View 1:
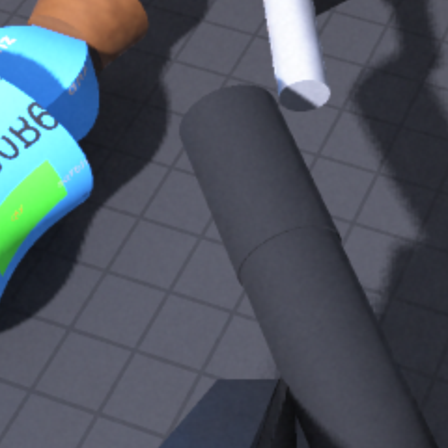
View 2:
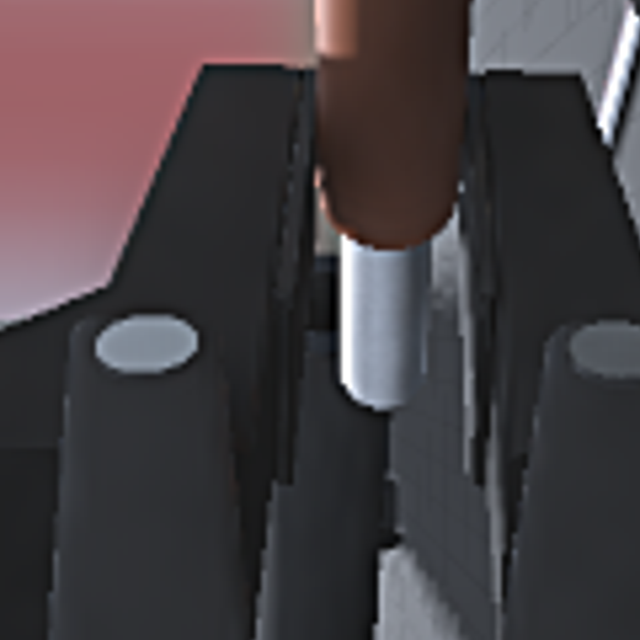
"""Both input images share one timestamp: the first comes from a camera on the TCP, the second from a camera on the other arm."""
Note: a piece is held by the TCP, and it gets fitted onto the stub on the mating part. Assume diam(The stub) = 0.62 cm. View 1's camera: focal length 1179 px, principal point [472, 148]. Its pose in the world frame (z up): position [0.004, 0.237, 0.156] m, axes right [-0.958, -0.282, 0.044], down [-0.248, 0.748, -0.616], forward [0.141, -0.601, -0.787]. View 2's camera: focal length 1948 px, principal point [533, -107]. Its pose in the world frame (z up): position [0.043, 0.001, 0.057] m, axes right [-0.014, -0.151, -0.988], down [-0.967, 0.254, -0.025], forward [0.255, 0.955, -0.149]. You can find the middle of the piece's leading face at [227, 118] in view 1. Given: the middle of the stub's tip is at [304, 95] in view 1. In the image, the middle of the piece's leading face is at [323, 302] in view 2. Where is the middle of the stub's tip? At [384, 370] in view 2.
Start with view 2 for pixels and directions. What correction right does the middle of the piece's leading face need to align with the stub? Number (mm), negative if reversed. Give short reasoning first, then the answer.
Leading end at [323, 302], stub at [384, 370]
Gap along the axis ≈ 5.1 mm
Pushed straight on, it lands at [323, 266]
Its miss has a component of 61.2 px left
Scale that way ≈ 13.11 px/mm
Offset = 61.2 / 13.11 = 4.7 mm
Answer: 4.7

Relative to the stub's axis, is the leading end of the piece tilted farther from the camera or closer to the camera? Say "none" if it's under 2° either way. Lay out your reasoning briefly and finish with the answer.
Leading end at [323, 302]
30 mm back along its center line: [317, 546]
If it were straight, that would be at [326, 479]
The difference has a component of 71.3 px closer to the camera
At about 10.51 px/mm, that's 71.3 / 10.51 = 6.8 mm
Its back end leans asin(6.8 / 30) = 13° that way, so its leading end points farther from the camera
Answer: farther

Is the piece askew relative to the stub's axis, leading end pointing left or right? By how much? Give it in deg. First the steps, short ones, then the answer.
Leading end at [323, 302]
30 mm back along its center line: [317, 546]
If it were straight, that would be at [326, 479]
The difference has a component of 7.2 px left
At about 11.21 px/mm, that's 7.2 / 11.21 = 0.6 mm
Its back end leans asin(0.6 / 30) = 1° that way, so its leading end points right
Answer: right, 1°

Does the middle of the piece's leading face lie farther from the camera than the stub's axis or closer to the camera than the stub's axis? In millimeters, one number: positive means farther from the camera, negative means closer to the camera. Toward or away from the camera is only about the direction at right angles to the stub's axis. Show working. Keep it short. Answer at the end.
View 2: leading end at [323, 302], stub at [384, 370]
View 1: leading end at [227, 118], stub at [304, 95]
Let g be the gap along the axis, d the offset away from view 2's camera, and s the offset to the right in view 2
s ≈ -4.7 mm
In view 2 it looks -5.2 mm out along the axis: 0.5 g - 0.87 d - 0.03 s = -5.2
In view 1 it looks 1.2 mm out along the axis: 0.79 g - 0.01 d + 0.61 s = 1.2
Solving: g = 5.3 mm, d = 9.2 mm
Answer: 9.2

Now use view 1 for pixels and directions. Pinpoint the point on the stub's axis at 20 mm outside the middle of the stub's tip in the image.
[328, 234]

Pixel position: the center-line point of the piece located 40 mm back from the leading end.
[358, 414]

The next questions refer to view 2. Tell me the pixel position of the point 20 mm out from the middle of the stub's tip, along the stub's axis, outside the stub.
[380, 494]

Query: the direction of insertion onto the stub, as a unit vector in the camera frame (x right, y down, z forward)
[0.07, -0.69, -0.72]

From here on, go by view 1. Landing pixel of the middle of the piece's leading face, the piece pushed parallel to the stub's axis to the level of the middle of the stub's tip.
[223, 83]
